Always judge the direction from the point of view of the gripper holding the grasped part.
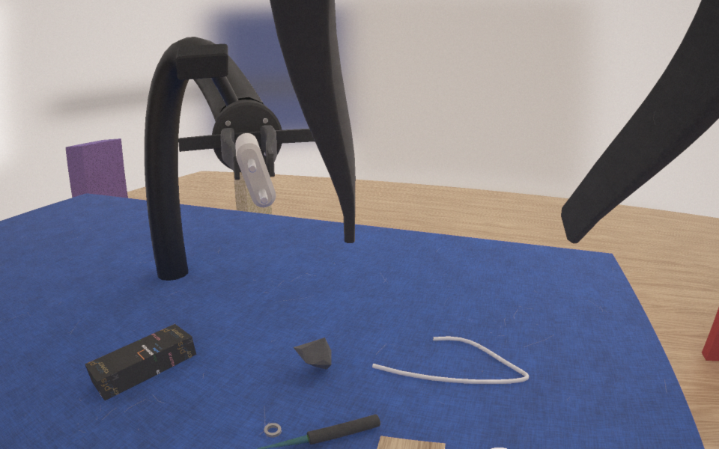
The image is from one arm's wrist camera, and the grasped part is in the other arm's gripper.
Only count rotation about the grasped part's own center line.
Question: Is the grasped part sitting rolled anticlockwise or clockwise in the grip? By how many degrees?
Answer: Clockwise, 16°
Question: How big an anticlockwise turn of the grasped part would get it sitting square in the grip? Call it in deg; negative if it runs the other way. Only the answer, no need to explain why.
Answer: 16
